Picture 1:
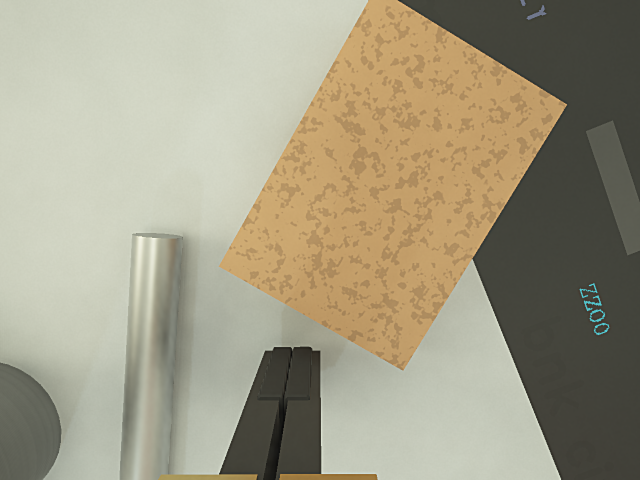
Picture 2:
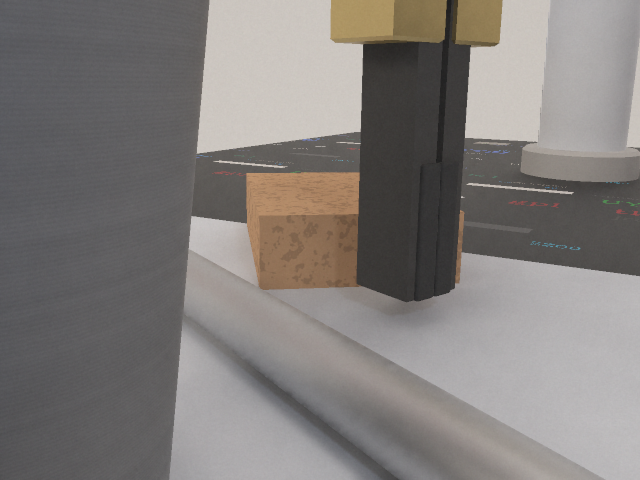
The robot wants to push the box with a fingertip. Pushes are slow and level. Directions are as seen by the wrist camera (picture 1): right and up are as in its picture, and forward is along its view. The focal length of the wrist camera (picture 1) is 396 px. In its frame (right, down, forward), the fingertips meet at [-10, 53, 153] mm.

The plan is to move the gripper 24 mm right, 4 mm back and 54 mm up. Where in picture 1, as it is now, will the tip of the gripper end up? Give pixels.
[355, 237]

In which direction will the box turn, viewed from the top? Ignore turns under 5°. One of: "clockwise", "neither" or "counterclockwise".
neither

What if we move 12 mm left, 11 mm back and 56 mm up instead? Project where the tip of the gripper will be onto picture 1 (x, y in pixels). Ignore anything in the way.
[258, 230]
